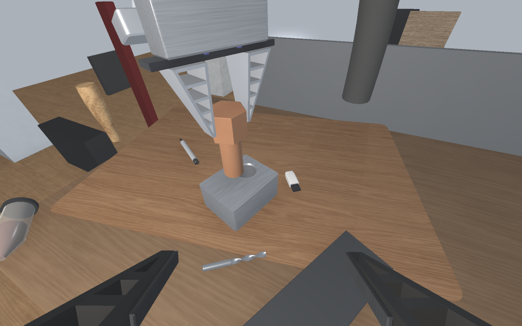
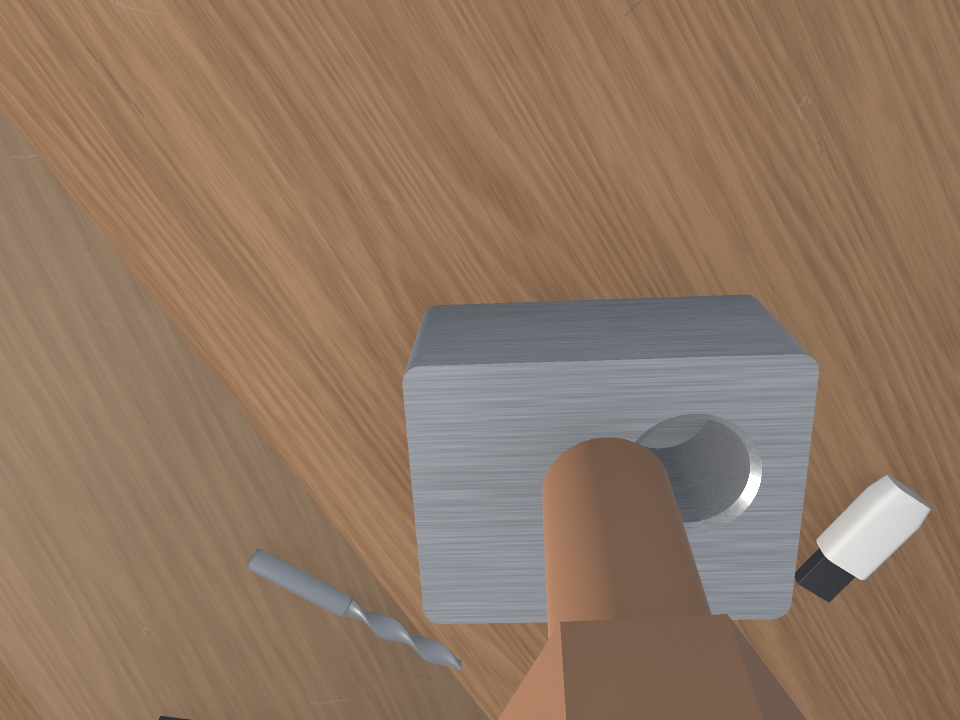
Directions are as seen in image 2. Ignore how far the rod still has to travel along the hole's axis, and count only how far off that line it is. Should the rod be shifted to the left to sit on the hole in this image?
No

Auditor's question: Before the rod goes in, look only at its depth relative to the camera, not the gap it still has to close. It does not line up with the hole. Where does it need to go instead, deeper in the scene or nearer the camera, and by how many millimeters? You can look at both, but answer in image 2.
Deeper in the scene, 8 mm

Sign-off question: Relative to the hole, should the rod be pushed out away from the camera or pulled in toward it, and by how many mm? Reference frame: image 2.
Out away from the camera, 8 mm
